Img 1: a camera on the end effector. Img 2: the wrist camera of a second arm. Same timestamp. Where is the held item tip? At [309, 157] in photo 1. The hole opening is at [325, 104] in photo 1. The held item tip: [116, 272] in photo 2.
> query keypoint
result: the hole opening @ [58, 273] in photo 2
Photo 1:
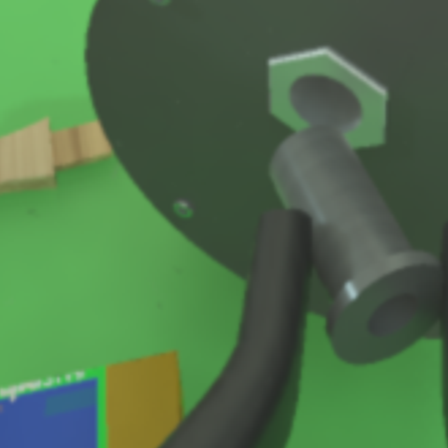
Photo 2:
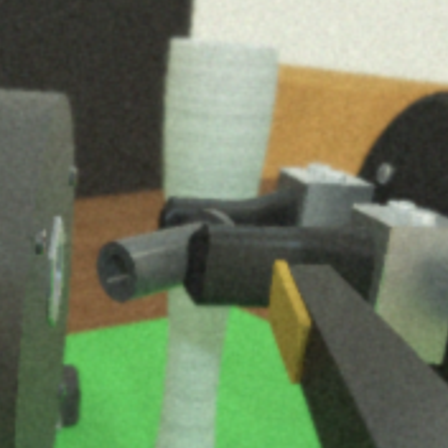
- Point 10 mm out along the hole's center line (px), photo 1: [302, 151]
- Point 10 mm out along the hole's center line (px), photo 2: [109, 277]
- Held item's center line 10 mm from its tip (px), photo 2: [153, 263]
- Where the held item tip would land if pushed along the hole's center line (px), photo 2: [59, 267]
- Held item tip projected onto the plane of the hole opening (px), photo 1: [335, 103]

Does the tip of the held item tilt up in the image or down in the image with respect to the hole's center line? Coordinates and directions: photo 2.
Down

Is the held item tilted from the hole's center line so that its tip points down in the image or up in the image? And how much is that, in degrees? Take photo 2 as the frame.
14° down

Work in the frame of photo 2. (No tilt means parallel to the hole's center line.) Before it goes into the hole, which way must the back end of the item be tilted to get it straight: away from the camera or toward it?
The back end must be tilted 42° toward the camera.

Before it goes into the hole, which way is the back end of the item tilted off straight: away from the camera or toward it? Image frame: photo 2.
The back end is tilted 42° away from the camera.

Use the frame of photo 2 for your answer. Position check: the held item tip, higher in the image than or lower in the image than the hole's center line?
Higher

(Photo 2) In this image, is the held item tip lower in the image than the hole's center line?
No

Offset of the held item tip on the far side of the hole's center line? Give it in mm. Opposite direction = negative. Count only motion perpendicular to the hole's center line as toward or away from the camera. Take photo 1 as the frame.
-1.1

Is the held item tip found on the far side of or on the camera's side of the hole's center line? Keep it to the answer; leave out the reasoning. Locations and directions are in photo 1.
Camera's side
